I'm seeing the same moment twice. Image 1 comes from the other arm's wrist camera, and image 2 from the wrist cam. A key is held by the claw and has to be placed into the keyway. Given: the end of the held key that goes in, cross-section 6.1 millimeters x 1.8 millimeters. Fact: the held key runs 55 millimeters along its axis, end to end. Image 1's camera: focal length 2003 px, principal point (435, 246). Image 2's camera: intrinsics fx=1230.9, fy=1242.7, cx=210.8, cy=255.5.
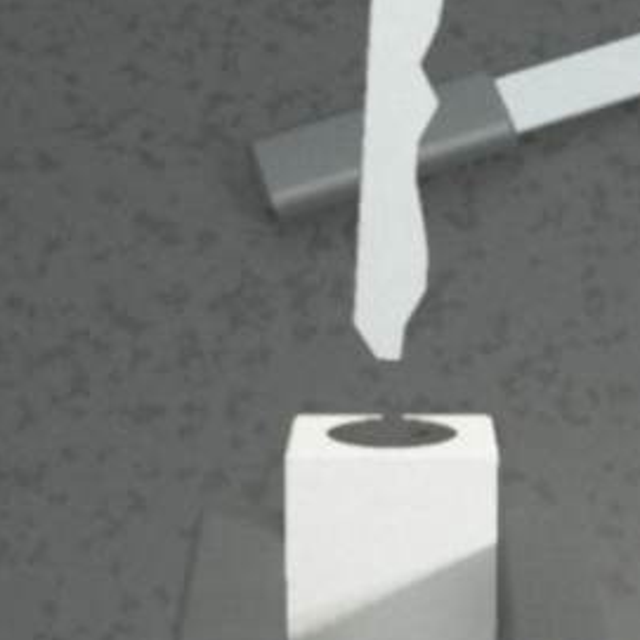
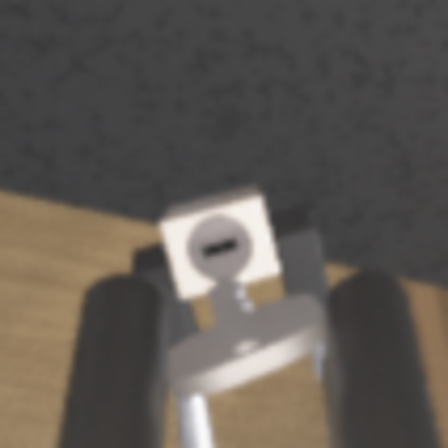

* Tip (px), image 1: (387, 355)
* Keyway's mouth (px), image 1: (392, 433)
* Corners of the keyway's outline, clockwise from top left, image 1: (355, 430), (428, 430), (428, 436), (355, 436)
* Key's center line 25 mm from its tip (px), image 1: (403, 68)
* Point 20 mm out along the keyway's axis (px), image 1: (391, 212)
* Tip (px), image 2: (224, 283)
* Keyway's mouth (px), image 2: (219, 248)
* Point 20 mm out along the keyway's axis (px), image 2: (218, 261)
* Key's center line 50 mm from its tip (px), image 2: (248, 357)
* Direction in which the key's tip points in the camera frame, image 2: [-0.05, -0.17, 0.98]
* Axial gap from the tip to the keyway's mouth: 8.2 mm
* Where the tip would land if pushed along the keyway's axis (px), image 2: (225, 277)
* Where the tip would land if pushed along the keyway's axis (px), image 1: (387, 447)
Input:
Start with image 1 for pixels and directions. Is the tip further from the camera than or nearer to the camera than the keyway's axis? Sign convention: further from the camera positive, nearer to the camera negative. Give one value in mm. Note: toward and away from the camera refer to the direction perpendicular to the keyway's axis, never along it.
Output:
-5.2
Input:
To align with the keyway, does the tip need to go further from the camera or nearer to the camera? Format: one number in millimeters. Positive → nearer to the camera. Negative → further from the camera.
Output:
-5.2
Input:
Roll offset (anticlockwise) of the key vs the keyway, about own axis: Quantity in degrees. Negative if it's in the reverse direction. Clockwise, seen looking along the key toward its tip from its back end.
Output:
7
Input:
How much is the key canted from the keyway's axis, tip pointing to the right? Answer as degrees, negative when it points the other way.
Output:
-3
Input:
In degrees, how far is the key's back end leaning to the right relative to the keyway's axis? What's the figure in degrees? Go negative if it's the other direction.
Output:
3
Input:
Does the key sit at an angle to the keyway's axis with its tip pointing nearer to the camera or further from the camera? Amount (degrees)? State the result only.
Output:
Further, 4°
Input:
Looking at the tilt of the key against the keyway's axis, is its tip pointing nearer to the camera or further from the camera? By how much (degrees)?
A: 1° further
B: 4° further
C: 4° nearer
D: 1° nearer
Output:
B
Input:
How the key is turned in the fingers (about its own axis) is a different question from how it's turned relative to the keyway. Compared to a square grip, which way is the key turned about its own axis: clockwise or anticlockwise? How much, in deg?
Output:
Anticlockwise, 21°
